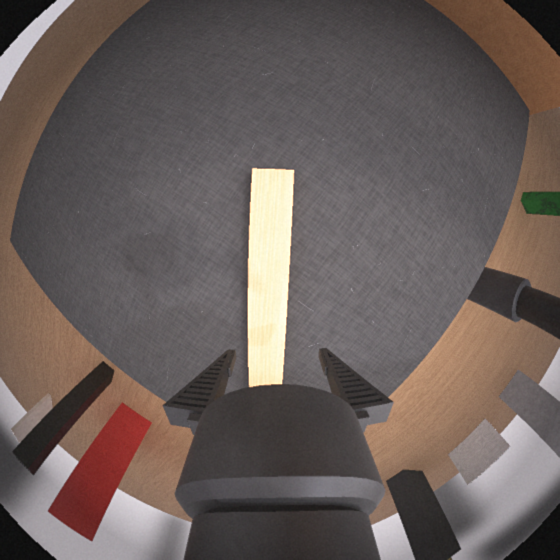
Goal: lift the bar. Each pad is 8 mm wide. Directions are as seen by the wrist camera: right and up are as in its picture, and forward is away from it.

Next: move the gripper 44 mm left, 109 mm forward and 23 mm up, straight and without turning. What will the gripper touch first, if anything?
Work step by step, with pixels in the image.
Path of the gripper's tip: (277, 353) to (242, 306)
Height above the table: 98 mm to -14 mm
After 88 mm, a finger hits the bar at (277, 317).
Answer: The bar

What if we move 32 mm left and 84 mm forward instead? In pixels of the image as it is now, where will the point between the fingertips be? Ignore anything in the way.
(249, 329)

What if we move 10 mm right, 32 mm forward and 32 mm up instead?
(289, 306)

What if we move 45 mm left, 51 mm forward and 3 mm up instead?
(231, 333)

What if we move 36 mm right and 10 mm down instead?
(324, 365)
